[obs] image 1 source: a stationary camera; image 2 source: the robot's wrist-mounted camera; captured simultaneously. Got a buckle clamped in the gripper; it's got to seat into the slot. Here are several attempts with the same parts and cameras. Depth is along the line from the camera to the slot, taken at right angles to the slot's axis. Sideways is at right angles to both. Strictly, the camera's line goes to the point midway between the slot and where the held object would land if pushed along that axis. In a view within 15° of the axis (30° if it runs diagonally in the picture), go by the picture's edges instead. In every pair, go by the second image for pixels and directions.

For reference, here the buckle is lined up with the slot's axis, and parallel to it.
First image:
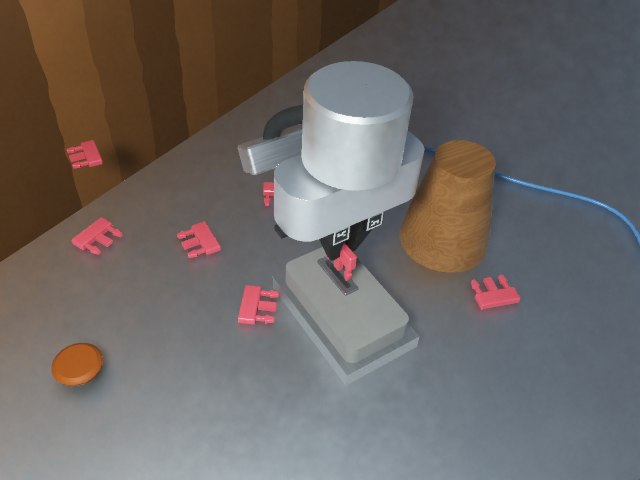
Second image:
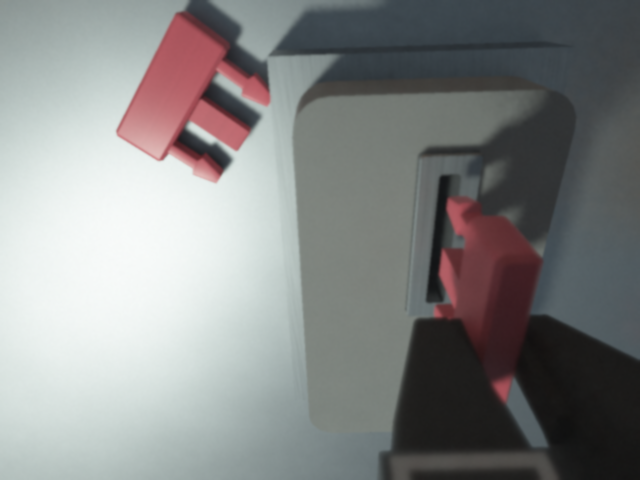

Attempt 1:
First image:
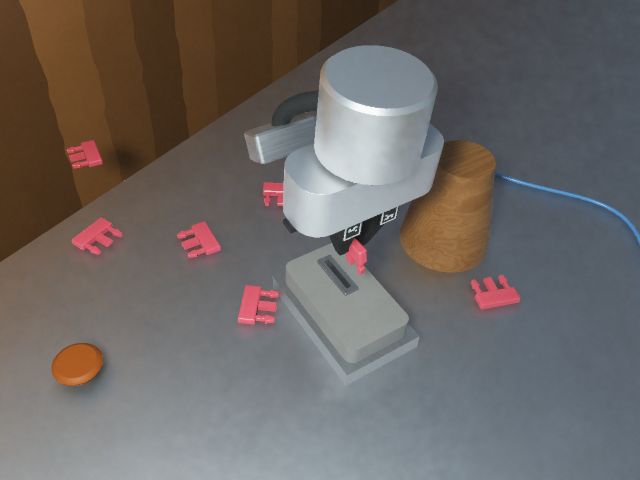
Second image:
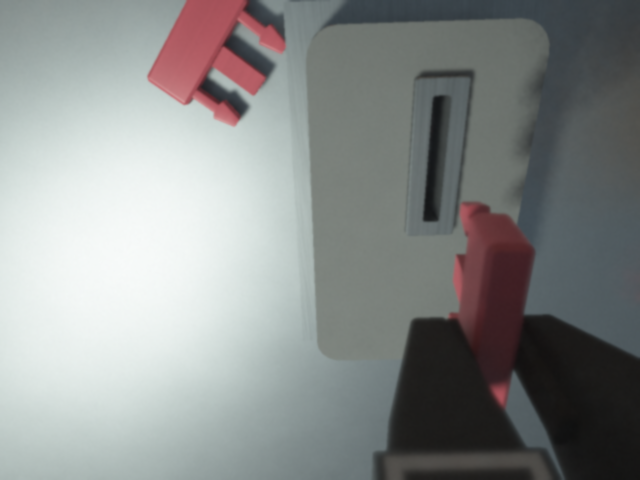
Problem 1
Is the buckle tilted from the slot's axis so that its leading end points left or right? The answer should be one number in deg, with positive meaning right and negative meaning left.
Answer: +8
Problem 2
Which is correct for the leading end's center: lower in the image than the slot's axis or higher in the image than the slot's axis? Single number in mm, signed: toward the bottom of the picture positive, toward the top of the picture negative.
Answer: +16
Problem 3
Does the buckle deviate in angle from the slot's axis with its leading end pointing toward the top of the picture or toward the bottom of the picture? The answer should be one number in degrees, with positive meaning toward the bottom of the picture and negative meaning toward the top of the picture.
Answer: +2
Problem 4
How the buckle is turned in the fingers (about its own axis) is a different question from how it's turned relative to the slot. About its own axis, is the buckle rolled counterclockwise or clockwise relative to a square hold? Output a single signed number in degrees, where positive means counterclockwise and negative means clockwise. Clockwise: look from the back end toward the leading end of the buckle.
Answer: 0
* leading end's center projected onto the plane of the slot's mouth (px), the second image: (432, 215)

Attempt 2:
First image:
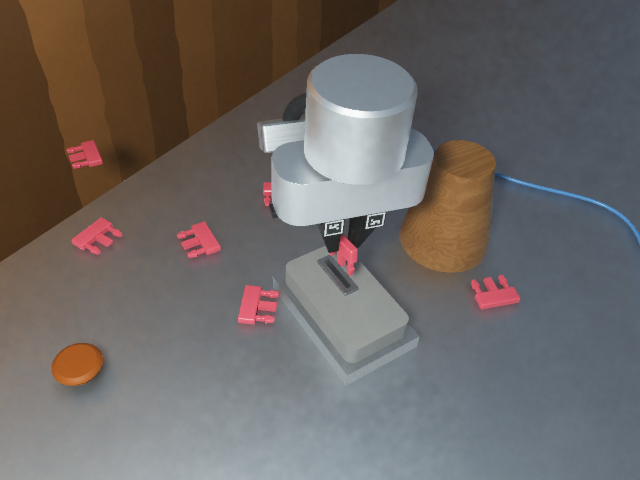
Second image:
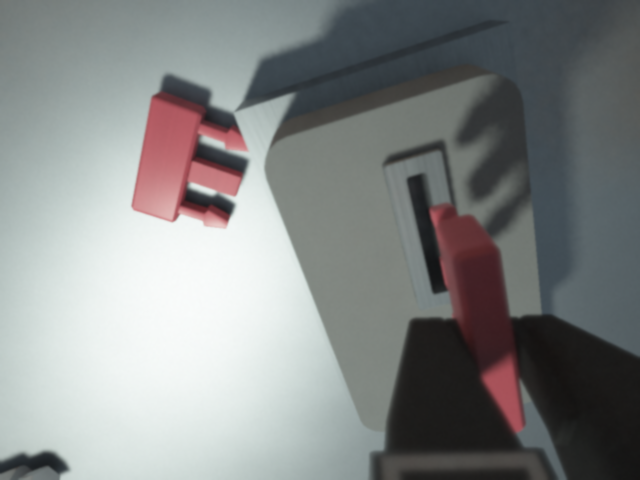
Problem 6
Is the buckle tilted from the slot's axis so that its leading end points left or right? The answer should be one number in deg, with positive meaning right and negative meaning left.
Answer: +1
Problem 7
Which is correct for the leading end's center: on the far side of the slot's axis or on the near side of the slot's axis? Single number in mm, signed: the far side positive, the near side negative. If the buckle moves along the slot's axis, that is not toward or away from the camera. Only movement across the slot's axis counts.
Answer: +2
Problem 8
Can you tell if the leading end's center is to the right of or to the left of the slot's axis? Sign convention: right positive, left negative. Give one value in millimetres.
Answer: +2
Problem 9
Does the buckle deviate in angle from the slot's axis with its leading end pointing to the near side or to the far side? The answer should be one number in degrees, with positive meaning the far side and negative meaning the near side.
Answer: +5
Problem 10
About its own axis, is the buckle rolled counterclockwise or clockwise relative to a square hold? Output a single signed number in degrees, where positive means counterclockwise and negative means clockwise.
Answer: +15
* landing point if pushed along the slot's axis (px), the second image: (438, 239)

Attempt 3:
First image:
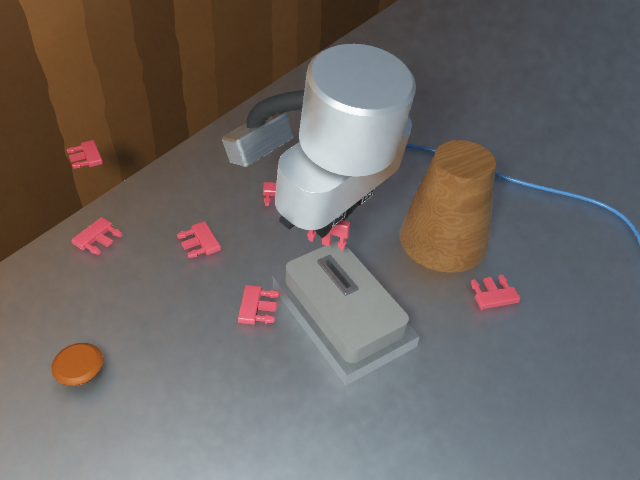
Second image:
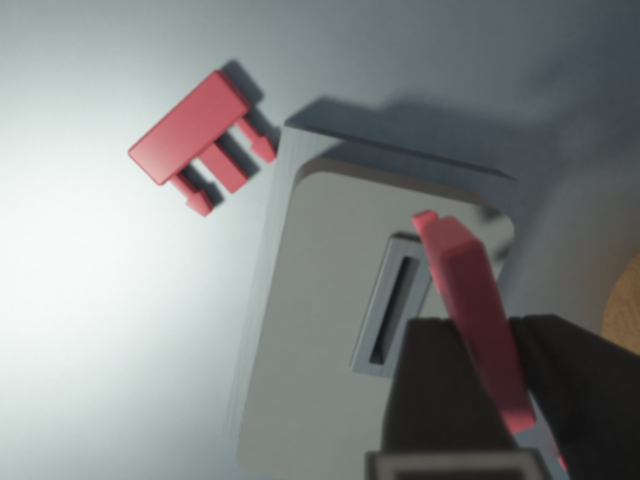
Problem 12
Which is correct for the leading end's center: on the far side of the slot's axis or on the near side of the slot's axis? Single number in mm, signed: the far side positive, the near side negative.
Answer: -16
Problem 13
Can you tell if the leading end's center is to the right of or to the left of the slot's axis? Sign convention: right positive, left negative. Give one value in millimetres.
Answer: +16
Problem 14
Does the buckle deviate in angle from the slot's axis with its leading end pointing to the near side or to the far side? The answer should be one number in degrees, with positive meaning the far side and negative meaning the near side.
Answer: +2
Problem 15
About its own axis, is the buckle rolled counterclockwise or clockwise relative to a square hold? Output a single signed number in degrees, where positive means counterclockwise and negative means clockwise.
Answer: +21
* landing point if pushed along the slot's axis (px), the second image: (422, 245)

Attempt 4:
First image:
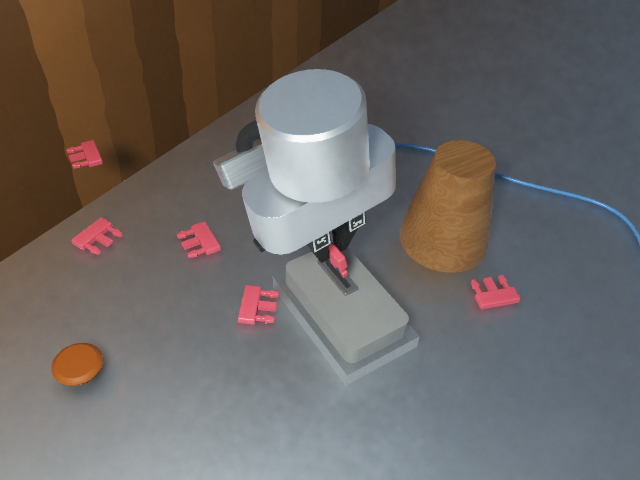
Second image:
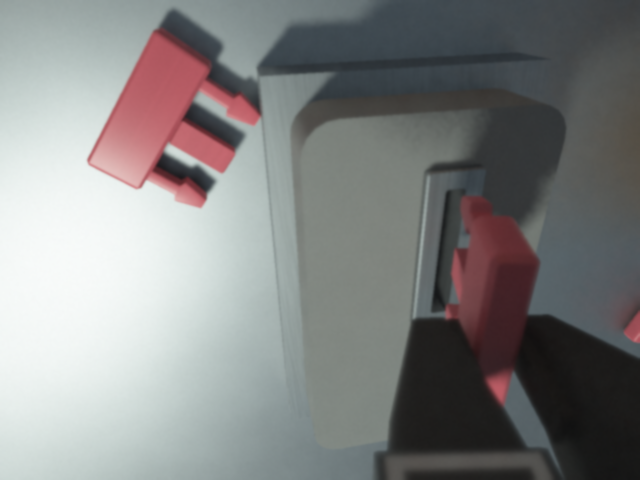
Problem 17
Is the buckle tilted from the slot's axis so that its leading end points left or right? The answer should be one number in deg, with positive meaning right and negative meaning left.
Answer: +12
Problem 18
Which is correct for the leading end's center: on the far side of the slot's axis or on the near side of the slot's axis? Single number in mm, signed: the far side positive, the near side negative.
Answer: -3
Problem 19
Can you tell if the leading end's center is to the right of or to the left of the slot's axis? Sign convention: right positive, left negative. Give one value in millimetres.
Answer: +2
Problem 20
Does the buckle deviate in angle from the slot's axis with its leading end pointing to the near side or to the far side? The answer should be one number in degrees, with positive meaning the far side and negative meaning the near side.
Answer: +11
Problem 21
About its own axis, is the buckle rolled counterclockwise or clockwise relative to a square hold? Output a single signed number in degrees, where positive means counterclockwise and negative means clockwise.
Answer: 0
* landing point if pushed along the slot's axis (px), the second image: (447, 242)

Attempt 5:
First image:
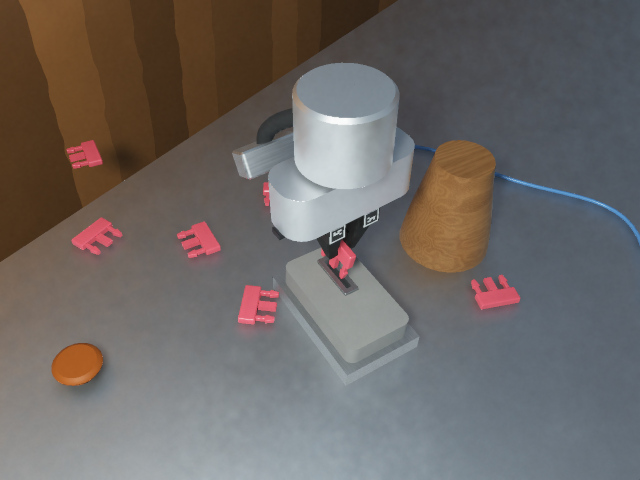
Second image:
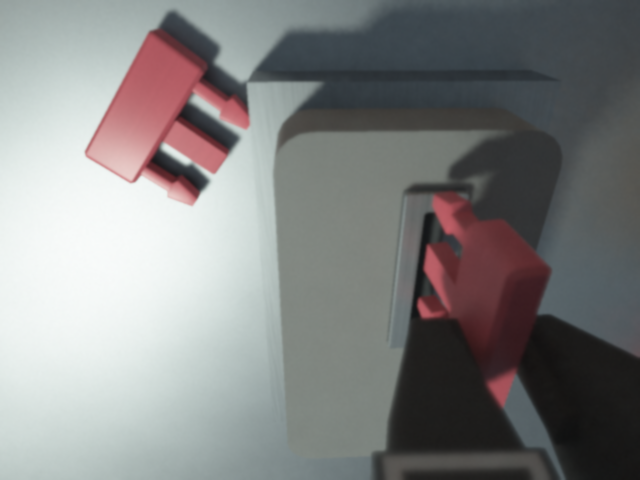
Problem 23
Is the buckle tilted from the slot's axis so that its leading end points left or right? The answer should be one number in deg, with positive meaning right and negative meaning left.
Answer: -4
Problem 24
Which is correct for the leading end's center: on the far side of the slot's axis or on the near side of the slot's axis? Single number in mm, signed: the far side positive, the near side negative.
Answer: -7
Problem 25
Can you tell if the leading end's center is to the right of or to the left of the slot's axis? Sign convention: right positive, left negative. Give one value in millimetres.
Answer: +4
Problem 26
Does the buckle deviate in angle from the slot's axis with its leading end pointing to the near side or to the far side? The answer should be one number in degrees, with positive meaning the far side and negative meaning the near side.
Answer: -7
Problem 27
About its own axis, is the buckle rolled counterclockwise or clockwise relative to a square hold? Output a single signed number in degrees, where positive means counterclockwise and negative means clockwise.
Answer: 0
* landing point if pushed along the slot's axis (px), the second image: (431, 249)
